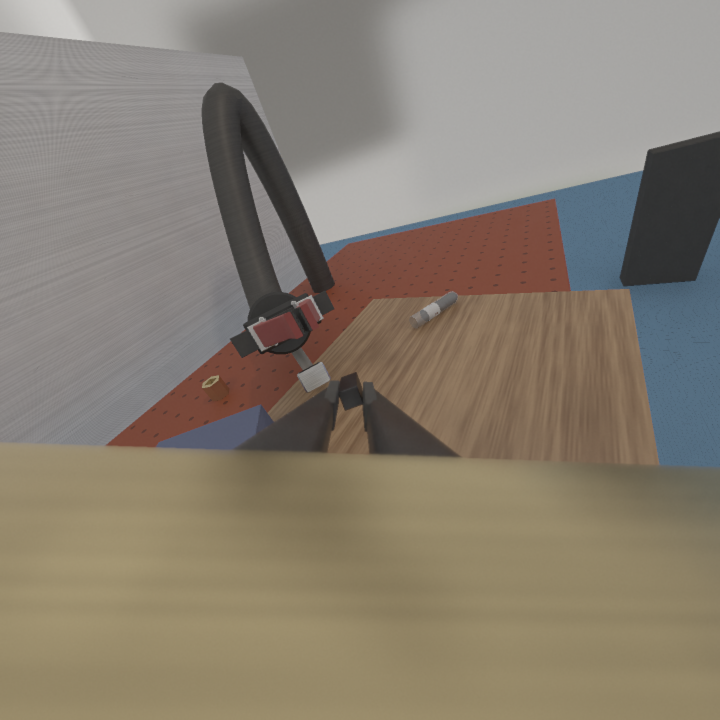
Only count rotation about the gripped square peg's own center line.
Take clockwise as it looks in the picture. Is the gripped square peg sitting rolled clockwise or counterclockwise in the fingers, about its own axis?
Counterclockwise
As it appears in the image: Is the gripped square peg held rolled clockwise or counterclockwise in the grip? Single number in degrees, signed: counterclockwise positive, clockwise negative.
+23
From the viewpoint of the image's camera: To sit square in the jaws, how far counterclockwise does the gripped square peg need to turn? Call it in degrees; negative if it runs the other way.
-23
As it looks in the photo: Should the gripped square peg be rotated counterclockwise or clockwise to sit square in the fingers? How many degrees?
Clockwise, 23°
